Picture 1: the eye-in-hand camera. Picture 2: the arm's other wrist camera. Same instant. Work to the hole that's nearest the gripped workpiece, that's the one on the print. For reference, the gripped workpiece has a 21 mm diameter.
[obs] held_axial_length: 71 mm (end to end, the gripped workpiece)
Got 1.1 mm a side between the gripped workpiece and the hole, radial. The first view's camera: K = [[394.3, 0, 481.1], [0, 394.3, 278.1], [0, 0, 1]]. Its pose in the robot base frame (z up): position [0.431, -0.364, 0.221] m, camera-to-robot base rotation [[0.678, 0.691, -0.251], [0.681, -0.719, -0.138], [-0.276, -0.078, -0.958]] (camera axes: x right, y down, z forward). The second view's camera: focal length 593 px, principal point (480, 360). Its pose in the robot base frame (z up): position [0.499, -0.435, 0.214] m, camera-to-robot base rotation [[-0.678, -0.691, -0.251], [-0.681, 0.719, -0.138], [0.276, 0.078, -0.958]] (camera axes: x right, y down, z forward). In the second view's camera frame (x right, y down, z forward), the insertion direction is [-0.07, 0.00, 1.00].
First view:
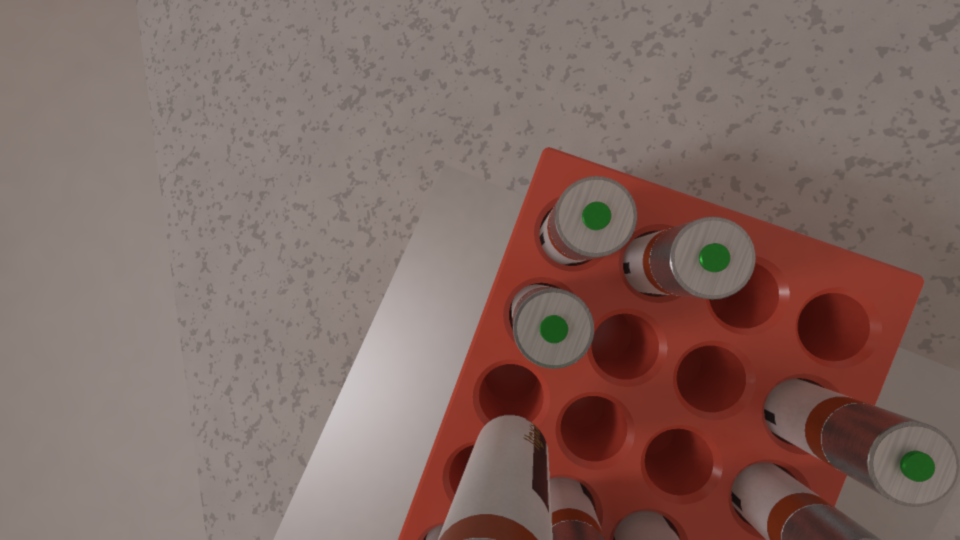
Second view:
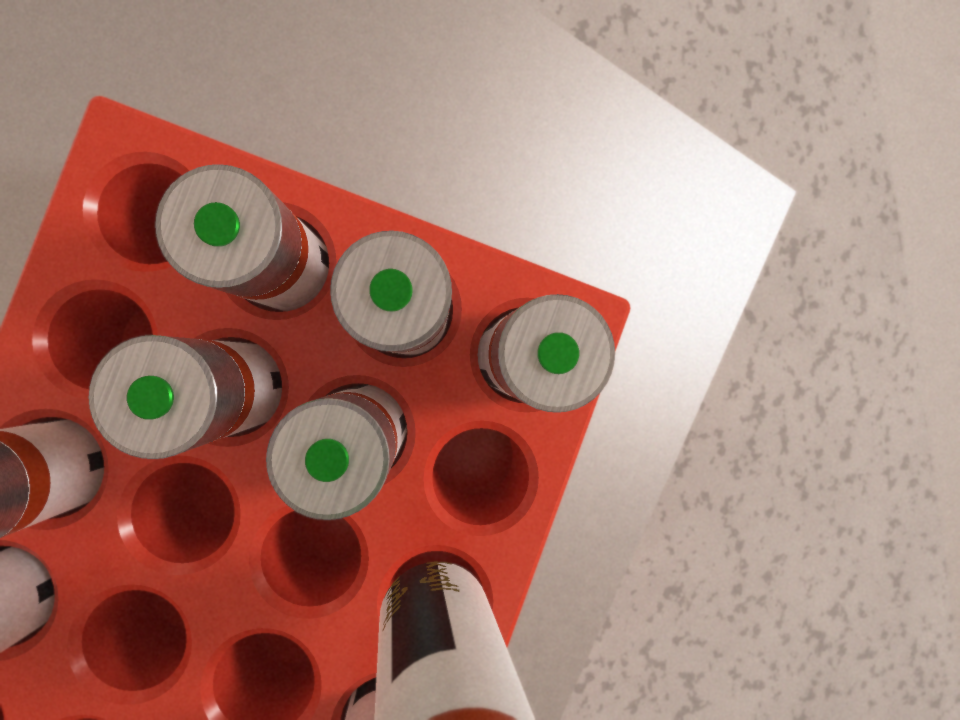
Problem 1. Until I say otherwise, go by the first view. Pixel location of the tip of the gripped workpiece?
(511, 450)

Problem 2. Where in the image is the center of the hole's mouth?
(511, 397)

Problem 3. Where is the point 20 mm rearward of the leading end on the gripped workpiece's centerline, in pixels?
(505, 486)

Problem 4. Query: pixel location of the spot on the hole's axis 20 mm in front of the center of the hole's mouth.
(511, 417)

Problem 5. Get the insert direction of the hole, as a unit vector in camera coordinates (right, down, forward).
[0.07, 0.00, 1.00]

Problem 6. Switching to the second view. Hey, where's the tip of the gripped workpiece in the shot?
(434, 615)

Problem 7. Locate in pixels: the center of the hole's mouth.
(435, 603)

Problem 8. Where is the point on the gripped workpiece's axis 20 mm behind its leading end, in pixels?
(443, 668)

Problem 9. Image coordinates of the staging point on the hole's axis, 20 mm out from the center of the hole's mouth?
(435, 643)

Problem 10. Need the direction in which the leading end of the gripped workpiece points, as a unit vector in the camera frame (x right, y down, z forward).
[-0.15, 0.00, 0.99]

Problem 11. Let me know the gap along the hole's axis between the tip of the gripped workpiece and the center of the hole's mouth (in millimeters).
25

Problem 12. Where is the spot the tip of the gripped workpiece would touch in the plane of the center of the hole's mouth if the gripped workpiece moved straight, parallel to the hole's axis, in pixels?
(435, 569)

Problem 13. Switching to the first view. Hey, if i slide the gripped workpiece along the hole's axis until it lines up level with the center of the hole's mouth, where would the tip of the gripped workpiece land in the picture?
(511, 420)

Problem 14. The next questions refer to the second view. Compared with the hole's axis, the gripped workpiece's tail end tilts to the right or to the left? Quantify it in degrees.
4.4 degrees right

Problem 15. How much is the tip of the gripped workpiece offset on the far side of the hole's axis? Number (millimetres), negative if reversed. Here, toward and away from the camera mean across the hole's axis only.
-8

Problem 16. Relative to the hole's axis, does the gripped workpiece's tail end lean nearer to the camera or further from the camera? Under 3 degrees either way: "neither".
neither

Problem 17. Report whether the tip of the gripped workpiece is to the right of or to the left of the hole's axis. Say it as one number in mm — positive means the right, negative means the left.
0

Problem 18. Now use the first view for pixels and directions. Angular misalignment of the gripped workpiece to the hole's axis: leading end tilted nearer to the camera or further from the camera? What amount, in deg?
0.1 degrees further
